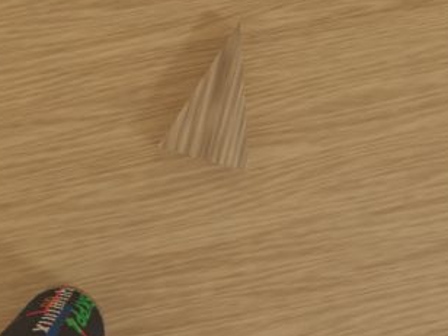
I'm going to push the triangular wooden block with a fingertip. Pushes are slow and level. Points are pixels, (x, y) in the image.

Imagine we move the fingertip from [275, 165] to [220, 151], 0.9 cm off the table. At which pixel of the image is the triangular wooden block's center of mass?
[214, 112]

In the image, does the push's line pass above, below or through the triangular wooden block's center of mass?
Below it

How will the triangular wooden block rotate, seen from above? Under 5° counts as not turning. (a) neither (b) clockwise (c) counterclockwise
b
